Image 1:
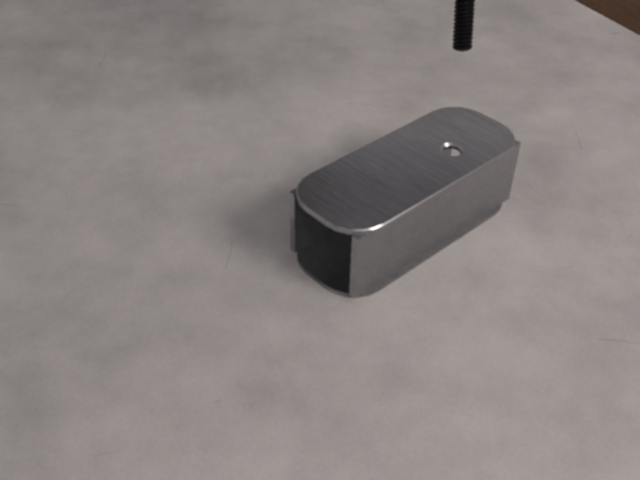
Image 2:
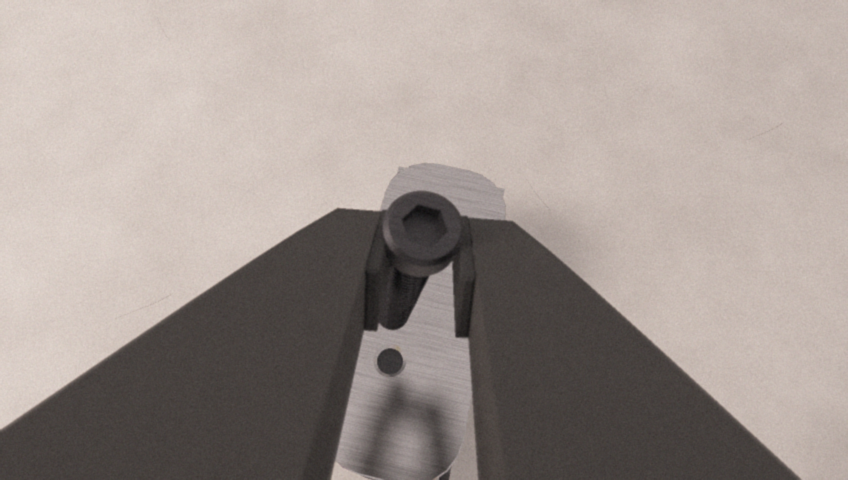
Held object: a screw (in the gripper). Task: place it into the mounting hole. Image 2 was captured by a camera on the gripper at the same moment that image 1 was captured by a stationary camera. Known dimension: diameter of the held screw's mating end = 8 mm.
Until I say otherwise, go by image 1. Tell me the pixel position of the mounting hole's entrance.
x=451, y=149

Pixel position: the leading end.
x=462, y=48

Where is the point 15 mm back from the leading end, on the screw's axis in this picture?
x=464, y=10

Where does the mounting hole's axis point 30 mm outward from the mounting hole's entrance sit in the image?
x=460, y=88

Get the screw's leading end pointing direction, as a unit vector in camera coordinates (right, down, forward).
[0.05, 0.82, 0.57]

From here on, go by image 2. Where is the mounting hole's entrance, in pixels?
x=389, y=360

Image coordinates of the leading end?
x=392, y=314

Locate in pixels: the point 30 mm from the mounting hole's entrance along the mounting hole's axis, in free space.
x=387, y=335

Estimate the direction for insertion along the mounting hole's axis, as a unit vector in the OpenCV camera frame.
[-0.03, 0.42, 0.91]

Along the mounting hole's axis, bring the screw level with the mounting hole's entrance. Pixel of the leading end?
x=395, y=359

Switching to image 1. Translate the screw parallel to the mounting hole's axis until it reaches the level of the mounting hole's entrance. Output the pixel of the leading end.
x=447, y=148

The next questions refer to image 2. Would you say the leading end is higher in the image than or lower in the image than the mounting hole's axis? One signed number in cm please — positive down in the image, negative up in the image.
-0.04

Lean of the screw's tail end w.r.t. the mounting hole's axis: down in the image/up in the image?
Down

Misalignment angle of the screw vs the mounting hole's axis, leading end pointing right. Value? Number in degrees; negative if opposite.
-6

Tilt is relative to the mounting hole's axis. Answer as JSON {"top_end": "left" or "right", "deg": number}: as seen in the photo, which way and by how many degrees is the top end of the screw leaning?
{"top_end": "right", "deg": 6}

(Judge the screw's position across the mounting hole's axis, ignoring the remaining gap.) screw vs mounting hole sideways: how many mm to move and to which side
1.7 mm, left

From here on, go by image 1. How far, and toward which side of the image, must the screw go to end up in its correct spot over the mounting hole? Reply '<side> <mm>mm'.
right 1.7mm

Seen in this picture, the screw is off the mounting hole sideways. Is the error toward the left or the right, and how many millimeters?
Toward the left, 1.7 mm
